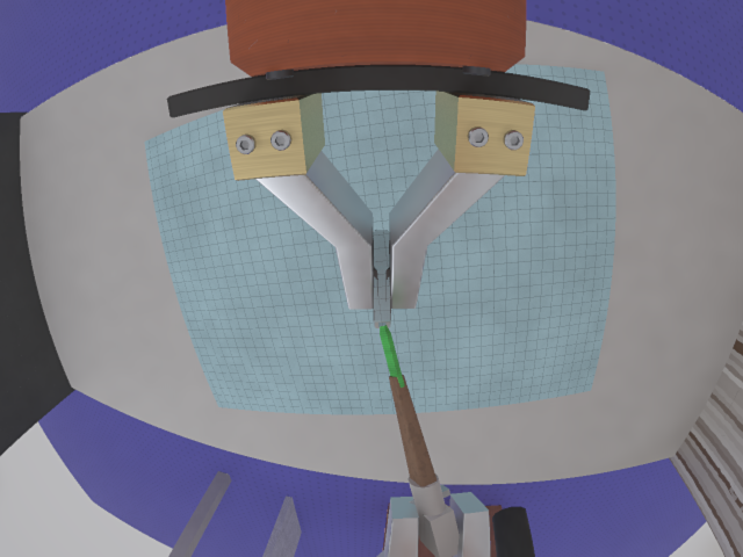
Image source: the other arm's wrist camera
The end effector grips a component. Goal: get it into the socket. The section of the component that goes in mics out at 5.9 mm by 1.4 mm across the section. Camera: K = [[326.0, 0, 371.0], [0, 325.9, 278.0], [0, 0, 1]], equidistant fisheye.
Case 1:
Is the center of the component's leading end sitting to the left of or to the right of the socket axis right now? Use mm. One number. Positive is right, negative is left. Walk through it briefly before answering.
Tip at (383, 325), socket at (382, 325)
Gap along the axis ≈ 1.2 mm
Pushed straight in, it lands at (383, 321)
Its miss has a component of 0.7 px right
Scale that way ≈ 3.6 px/mm
Offset = 0.7 / 3.6 = 0.2 mm
Answer: 0.2
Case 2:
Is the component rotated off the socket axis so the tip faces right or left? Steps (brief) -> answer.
Tip at (383, 325)
50 mm back along its center line: (425, 487)
If it were straight, that would be at (383, 508)
The difference has a component of 44.2 px right
At about 3.63 px/mm, that's 44.2 / 3.63 = 12.2 mm
Its rear end leans asin(12.2 / 50) = 14° that way, so its tip points left
Answer: Left
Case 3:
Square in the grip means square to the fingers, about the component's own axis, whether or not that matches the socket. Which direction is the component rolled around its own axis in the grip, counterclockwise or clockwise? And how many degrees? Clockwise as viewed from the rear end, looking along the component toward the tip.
Clockwise, 19 degrees
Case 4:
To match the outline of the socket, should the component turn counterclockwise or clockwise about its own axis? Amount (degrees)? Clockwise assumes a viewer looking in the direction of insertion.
Counterclockwise, 18 degrees
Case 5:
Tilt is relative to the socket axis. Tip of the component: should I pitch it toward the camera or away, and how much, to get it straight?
Away, 12°
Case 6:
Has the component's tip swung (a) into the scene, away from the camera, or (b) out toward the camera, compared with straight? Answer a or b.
b
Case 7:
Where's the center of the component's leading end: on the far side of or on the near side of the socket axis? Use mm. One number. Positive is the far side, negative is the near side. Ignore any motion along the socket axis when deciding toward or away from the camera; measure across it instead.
-4.5
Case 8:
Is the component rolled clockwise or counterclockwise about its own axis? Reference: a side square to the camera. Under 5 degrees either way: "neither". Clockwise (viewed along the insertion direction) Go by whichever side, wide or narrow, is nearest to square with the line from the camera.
Clockwise
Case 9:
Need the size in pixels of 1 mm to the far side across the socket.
0.7
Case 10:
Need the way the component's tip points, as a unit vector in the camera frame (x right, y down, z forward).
[-0.25, -0.96, 0.14]
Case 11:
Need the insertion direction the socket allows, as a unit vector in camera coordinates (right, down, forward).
[0.00, -0.94, 0.35]
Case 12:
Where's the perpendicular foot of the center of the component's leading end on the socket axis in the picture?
(382, 329)
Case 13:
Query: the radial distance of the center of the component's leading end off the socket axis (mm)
4.5 mm
